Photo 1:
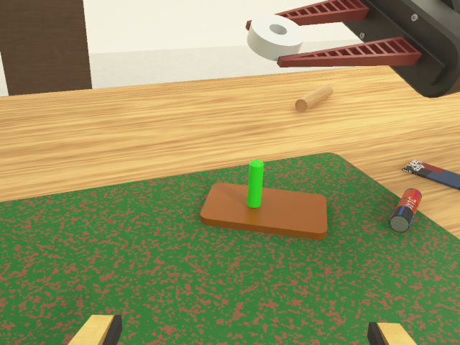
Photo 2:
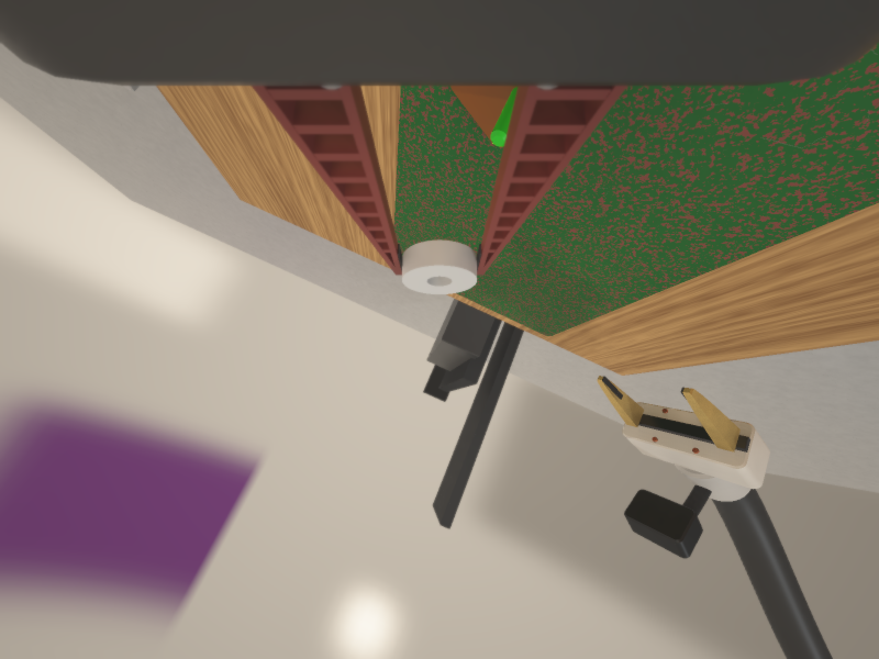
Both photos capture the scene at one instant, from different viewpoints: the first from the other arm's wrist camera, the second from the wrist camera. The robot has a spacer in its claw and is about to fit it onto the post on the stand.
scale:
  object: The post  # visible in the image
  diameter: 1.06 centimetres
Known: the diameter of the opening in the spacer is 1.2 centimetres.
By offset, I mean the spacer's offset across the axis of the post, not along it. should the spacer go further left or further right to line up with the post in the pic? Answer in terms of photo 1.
further left

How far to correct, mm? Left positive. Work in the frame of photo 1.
5 mm

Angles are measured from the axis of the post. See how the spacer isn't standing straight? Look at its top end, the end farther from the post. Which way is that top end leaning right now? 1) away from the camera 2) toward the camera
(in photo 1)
2

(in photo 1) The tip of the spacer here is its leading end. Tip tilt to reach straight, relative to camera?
20° toward the camera.

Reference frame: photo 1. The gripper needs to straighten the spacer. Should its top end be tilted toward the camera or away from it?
away

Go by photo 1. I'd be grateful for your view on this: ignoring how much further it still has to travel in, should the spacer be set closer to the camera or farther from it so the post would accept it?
closer

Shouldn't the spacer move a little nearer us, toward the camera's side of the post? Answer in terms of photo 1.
Yes

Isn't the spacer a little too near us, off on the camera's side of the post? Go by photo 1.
No

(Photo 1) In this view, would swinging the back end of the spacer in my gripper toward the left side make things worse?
No

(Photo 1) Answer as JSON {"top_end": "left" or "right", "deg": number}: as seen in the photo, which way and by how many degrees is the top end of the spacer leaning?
{"top_end": "right", "deg": 12}
